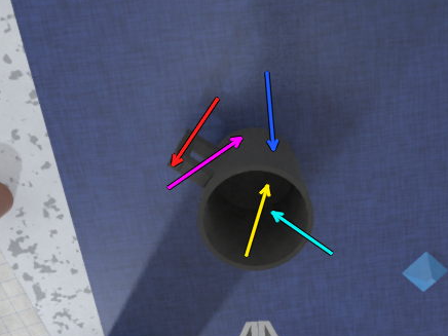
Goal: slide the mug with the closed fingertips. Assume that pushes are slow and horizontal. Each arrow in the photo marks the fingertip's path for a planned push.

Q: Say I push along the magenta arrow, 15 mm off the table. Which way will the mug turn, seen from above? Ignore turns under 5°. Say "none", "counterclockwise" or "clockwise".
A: clockwise
